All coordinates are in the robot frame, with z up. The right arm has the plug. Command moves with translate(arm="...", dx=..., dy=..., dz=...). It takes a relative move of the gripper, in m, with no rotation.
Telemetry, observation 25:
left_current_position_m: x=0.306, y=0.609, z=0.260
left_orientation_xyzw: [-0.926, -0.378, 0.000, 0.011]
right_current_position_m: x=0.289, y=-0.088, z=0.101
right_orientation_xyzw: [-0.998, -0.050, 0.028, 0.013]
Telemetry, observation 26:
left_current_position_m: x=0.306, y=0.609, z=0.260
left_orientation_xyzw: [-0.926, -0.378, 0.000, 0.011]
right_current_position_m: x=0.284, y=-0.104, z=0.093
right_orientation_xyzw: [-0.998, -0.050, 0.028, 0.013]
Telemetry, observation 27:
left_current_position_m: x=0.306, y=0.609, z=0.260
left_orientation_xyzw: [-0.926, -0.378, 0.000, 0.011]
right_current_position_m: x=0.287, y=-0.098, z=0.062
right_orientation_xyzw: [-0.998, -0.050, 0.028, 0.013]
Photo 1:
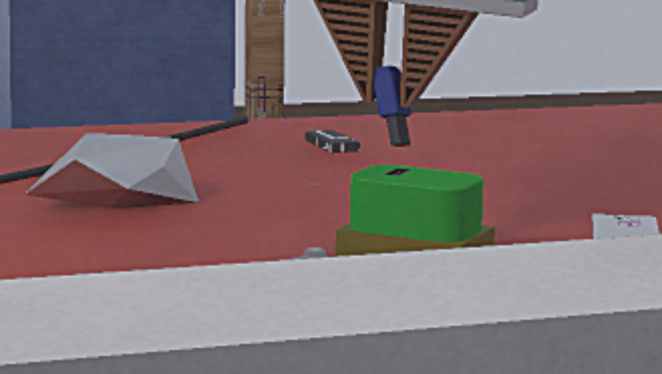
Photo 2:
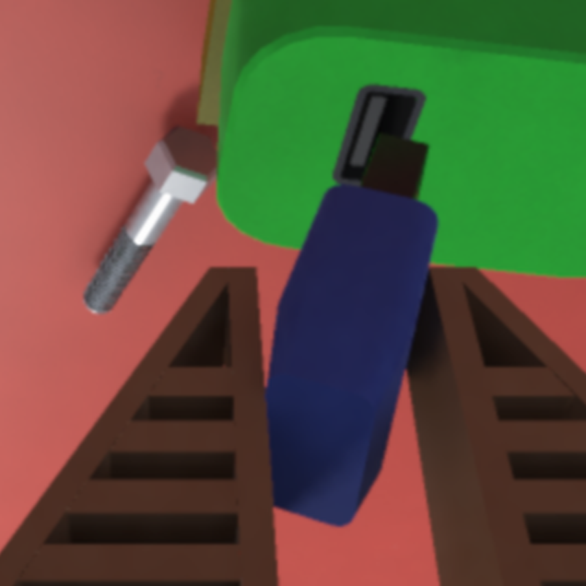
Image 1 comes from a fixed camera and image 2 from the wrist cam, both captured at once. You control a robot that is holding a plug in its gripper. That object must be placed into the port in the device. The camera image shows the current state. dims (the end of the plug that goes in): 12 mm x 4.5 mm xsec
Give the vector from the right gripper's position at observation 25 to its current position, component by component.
x=-0.002, y=-0.010, z=-0.039
